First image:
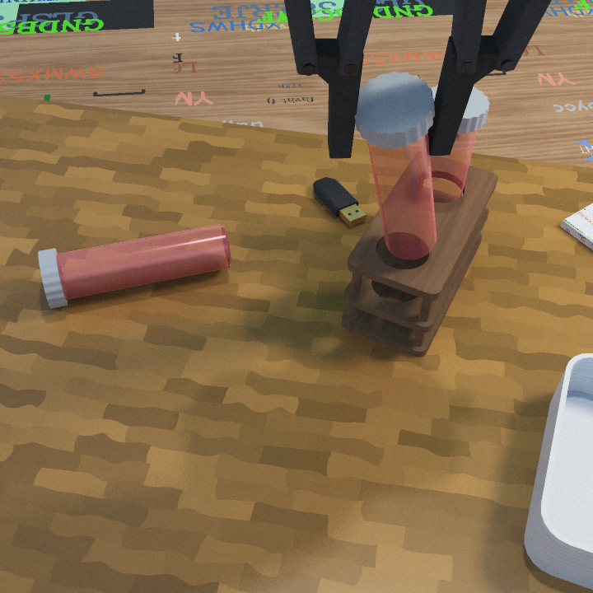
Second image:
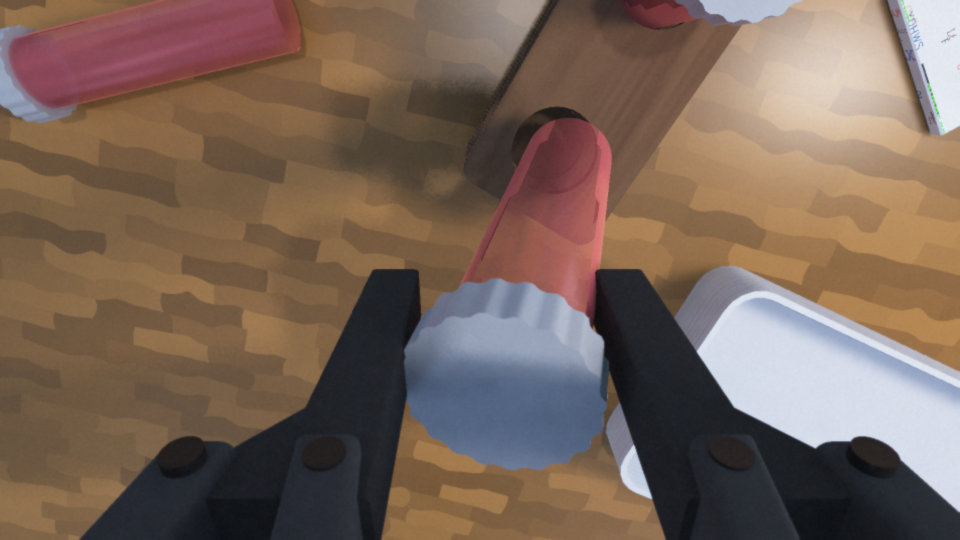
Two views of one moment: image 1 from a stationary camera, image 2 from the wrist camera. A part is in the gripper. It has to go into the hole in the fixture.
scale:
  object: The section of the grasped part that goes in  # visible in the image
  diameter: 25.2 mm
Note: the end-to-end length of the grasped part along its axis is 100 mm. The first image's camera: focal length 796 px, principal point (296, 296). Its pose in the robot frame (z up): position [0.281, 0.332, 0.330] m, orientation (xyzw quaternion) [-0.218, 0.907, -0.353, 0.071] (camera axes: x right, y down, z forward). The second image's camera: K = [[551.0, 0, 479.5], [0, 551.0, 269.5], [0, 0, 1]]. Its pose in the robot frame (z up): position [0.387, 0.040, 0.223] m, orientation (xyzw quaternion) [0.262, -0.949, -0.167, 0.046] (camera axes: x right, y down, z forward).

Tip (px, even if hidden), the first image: (411, 239)
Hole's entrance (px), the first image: (402, 250)
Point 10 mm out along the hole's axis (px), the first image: (405, 235)
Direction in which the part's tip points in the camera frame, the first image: [0.20, 0.47, 0.86]
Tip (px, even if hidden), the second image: (568, 158)
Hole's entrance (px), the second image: (554, 151)
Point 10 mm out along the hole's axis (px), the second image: (559, 156)
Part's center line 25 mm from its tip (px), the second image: (558, 193)
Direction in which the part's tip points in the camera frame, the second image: [0.24, -0.52, 0.82]
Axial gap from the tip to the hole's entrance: 9 mm
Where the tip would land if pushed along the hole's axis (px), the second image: (564, 154)
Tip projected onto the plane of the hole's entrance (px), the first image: (408, 251)

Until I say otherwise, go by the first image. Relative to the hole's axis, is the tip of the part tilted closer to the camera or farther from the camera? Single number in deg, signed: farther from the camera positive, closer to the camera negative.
15.9

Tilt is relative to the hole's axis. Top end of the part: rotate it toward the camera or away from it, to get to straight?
Away

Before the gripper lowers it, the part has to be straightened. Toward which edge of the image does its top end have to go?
Right

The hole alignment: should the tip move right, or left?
Left

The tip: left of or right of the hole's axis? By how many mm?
3 mm right

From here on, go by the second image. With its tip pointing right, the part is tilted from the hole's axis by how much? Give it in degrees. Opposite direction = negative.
13.6
